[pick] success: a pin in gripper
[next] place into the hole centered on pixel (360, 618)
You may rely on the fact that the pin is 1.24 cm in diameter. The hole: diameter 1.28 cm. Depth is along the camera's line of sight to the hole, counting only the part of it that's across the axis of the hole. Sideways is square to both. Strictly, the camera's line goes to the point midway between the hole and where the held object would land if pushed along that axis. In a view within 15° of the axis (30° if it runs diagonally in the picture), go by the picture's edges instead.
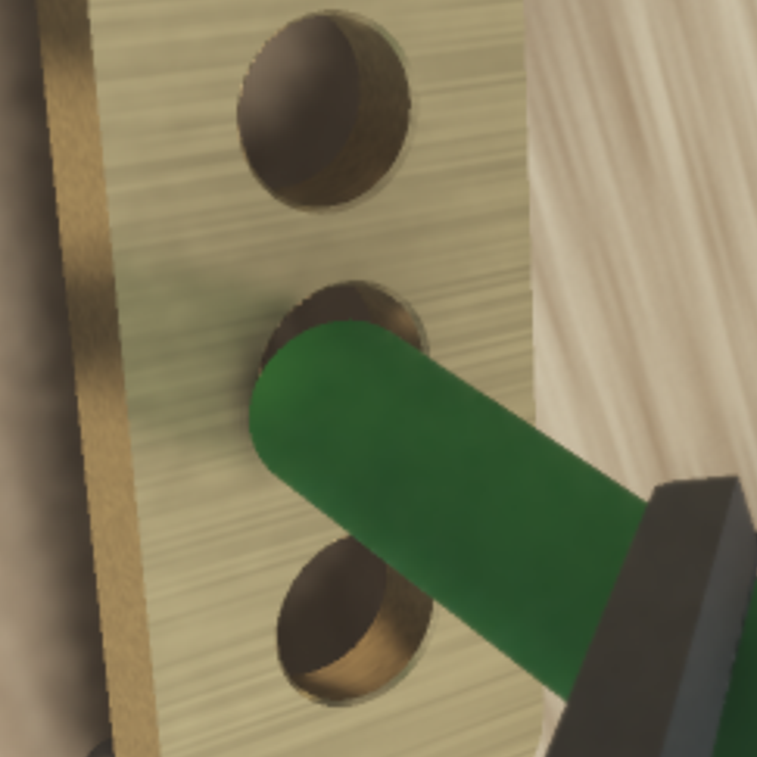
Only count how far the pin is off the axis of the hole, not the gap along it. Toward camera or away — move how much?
12 mm away from the camera.
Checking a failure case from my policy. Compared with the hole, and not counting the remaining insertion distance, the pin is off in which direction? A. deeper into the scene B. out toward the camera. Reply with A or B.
B
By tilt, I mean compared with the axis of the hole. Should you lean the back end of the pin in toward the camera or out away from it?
away
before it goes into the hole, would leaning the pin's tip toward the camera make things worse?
no
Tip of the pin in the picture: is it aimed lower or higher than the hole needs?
higher
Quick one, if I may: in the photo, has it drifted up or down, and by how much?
Up, 13 mm
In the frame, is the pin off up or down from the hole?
up
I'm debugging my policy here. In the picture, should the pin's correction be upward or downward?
Downward
